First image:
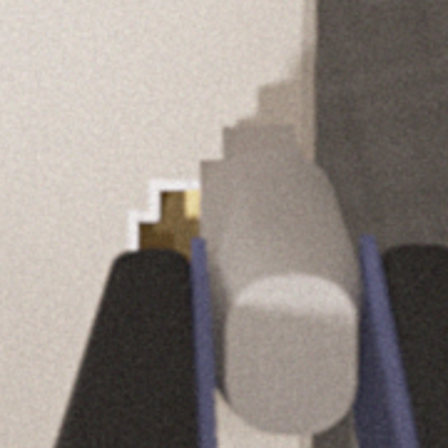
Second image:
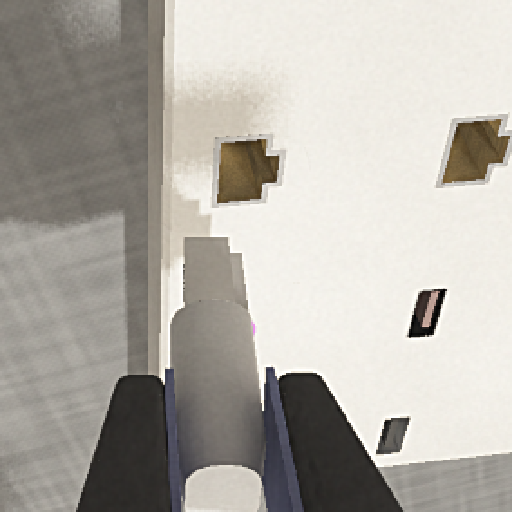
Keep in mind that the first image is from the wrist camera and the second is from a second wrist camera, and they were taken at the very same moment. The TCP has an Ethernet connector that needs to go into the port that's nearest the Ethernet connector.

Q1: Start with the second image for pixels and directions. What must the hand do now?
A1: Swing the Ethernet connector's tail end 5.6 degrees to the right and 4.3 degrees away from the viewer, pivoting on its leading end. Move the Ethernet connector 9 mm to the right and 7 mm toward the viewer. Then push it straight in.
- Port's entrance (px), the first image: [193, 246]
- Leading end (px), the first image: [256, 183]
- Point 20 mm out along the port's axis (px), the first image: [174, 308]
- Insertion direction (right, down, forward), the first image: [0.11, -0.21, 0.97]
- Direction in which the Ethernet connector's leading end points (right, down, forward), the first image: [0.00, -0.26, 0.96]
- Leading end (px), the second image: [204, 264]
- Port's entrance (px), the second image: [241, 171]
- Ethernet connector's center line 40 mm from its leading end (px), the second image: [221, 478]
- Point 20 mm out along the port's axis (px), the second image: [267, 263]
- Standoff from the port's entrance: 10 mm
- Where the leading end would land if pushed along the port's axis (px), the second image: [194, 220]
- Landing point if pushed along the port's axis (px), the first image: [262, 159]

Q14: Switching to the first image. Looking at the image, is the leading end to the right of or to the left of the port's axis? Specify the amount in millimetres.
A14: Right, 4 mm
